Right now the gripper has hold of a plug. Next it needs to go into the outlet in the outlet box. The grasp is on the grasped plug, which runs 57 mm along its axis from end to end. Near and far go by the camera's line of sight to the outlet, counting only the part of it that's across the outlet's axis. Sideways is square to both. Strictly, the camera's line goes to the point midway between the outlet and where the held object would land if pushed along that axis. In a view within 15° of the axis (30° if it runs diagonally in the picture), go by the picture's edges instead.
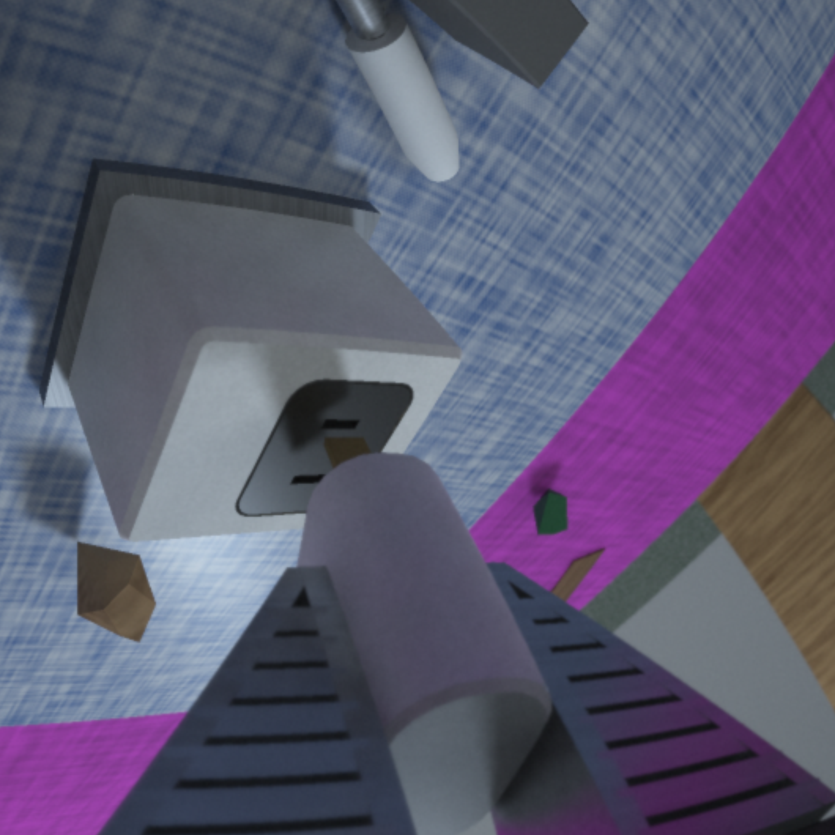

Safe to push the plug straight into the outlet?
Not yet. Swing the plug's rear end 5.5° right and 20.8° farther from the camera, pivoting on its leading end. Turn it 12.4° clockwise, as seen from its rear end. Then guide it straight in.
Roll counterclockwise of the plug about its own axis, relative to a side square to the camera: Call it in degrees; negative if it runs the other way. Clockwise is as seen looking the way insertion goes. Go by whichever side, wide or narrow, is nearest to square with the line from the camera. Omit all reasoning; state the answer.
-26.9
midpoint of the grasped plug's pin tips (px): [337, 473]
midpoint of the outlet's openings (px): [324, 452]
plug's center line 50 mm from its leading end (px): [428, 728]
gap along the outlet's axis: 5 mm
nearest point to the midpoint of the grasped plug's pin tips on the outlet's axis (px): [337, 473]
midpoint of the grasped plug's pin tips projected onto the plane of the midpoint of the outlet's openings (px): [324, 452]
